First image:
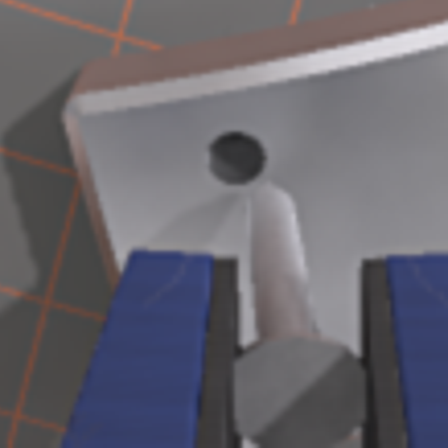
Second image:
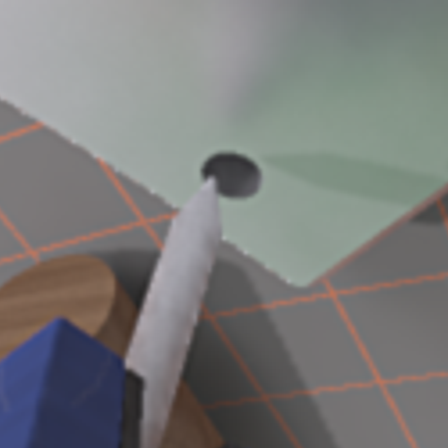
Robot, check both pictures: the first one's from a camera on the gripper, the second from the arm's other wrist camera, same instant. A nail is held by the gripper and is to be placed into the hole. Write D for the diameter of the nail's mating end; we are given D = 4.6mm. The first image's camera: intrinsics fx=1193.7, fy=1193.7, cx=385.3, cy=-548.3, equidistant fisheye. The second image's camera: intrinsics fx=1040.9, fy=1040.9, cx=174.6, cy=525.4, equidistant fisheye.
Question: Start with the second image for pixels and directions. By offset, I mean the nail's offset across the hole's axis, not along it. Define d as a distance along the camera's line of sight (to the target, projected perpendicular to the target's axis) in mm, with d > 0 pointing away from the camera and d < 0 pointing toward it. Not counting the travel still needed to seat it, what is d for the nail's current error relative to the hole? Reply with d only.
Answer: -2.8

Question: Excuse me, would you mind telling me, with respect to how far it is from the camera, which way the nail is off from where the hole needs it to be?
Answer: Too near the camera

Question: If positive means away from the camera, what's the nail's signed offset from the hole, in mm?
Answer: -2.8 mm

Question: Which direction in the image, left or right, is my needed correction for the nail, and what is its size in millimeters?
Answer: Right, 1.7 mm

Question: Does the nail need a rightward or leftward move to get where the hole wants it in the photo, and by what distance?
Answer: Rightward, 1.7 mm

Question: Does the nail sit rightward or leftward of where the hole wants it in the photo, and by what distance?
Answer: Leftward, 1.7 mm
